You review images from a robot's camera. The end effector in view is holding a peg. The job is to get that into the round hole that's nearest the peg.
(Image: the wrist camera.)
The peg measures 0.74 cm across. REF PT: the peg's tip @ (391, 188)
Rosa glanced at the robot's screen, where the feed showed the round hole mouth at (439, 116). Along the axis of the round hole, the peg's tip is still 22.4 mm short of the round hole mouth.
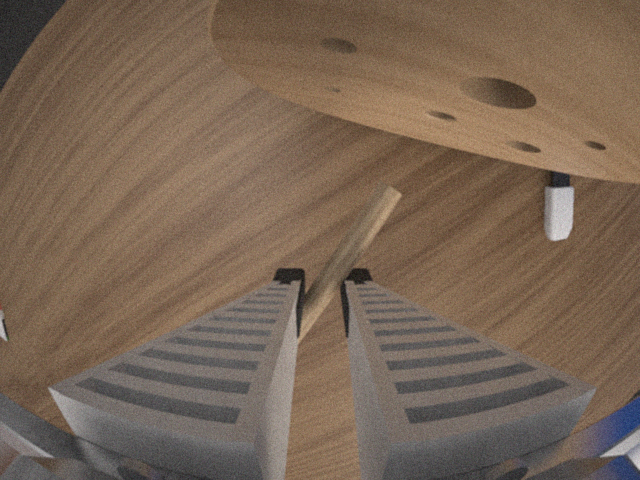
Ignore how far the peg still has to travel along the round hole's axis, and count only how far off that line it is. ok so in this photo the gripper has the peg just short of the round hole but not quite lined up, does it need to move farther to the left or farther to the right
farther to the right
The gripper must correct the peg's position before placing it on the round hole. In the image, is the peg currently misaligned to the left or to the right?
To the left
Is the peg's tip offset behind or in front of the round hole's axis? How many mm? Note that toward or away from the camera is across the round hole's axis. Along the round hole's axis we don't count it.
behind, 3.7 mm
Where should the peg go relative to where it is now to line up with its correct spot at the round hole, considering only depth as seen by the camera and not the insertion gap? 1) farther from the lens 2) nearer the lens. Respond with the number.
2
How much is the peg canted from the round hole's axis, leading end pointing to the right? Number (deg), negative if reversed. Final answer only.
+21
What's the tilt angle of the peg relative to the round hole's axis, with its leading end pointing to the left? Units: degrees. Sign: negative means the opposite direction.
-21
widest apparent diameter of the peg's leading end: 26 px
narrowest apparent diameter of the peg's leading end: 2 px
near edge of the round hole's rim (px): (441, 112)
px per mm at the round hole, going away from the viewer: 0.9
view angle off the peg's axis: 87°
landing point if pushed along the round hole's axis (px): (406, 112)
